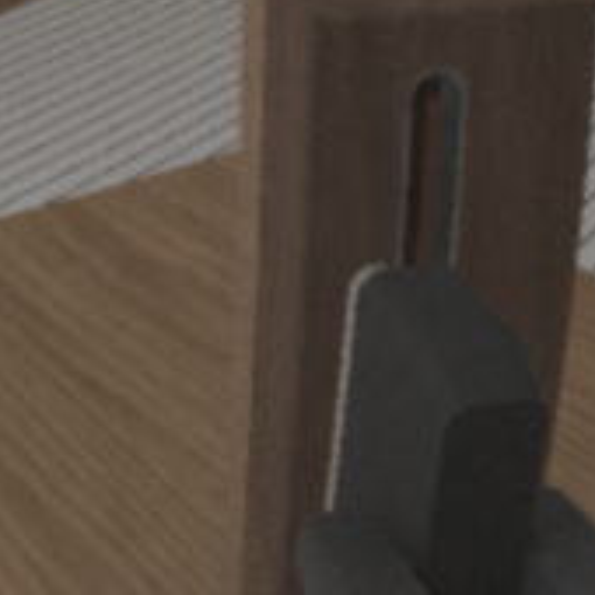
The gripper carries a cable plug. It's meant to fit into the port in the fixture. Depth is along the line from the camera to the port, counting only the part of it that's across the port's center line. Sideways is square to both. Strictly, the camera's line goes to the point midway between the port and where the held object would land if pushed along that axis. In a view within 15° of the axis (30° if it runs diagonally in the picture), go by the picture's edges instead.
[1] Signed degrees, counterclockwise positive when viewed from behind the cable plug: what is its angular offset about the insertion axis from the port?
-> -3

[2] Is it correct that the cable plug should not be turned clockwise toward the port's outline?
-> Yes

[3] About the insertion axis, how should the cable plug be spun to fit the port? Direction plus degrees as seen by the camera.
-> CCW 3°

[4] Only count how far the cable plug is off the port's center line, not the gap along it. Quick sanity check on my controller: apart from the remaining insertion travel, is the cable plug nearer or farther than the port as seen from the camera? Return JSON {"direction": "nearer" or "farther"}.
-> {"direction": "farther"}

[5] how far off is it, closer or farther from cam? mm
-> farther, 8 mm

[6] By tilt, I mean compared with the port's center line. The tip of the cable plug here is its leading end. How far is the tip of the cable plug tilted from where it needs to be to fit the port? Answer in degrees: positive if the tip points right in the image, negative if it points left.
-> -9°

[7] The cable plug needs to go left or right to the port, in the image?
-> Right

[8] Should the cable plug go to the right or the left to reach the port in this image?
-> The right

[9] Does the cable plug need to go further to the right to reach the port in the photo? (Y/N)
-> Y

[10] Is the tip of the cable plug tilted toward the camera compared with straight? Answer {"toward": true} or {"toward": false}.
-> {"toward": false}

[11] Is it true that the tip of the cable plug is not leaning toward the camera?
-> Yes

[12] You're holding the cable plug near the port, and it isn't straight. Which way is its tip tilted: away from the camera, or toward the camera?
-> away
